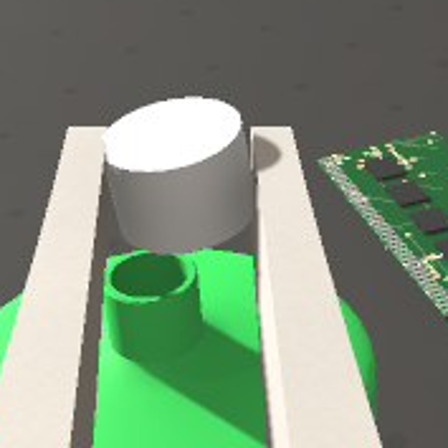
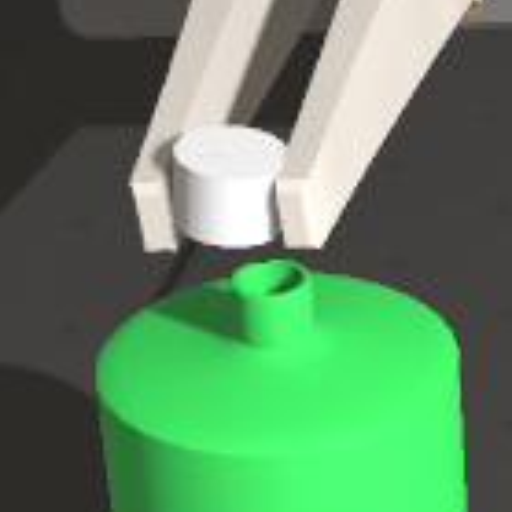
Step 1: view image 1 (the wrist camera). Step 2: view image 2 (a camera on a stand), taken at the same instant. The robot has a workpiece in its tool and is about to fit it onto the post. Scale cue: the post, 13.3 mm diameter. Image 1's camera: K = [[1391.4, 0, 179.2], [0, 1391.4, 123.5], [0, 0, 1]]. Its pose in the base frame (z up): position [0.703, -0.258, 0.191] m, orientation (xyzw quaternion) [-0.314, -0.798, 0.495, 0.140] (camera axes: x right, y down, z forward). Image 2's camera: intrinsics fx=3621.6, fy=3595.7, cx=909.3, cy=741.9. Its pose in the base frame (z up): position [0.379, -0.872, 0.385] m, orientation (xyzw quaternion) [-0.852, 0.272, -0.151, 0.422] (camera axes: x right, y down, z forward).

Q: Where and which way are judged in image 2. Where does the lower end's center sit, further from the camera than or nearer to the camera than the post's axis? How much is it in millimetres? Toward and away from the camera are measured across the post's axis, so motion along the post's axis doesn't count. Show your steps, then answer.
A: Image 2: lower end at [229, 220], post at [270, 278]
Image 1: lower end at [188, 215], post at [149, 274]
Let g be the gap along the axis, d the offset away from image 2's camera, and s the offset to the right in image 2
s ≈ -5.7 mm
In image 2 it looks 9.9 mm out along the axis: 0.87 g + 0.49 d = 9.9
In image 1 it looks 7.1 mm out along the axis: 0.83 g - 0.55 d - 0.09 s = 7.1
Solving: g = 9.8 mm, d = 2.8 mm
=> 2.8 mm further

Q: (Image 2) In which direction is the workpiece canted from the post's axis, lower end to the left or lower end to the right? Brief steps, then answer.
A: Lower end at [229, 220]
10 mm back along its center line: [231, 166]
If it were straight, that would be at [224, 166]
The difference has a component of 6.5 px to the right
At about 6.22 px/mm, that's 6.5 / 6.22 = 1.0 mm
Its top leans asin(1.0 / 10) = 6° that way, so its lower end points to the left
=> left

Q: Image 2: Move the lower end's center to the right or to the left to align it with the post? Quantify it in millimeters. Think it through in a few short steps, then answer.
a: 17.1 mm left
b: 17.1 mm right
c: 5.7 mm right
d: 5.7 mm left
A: Lower end at [229, 220], post at [270, 278]
Gap along the axis ≈ 9.8 mm
Pushed straight on, it lands at [234, 272]
Its miss has a component of 34.9 px to the left
Scale that way ≈ 6.1 px/mm
Offset = 34.9 / 6.1 = 5.7 mm
=> c

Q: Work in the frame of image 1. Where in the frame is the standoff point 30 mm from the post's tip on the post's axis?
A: [126, 78]

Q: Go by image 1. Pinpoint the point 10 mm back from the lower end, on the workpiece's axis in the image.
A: [174, 150]

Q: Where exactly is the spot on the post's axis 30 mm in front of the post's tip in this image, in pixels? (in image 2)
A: [256, 115]

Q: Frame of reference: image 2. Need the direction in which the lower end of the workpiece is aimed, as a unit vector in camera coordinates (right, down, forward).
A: [-0.14, 0.79, 0.60]

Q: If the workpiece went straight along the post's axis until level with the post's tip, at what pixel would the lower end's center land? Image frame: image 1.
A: [194, 276]
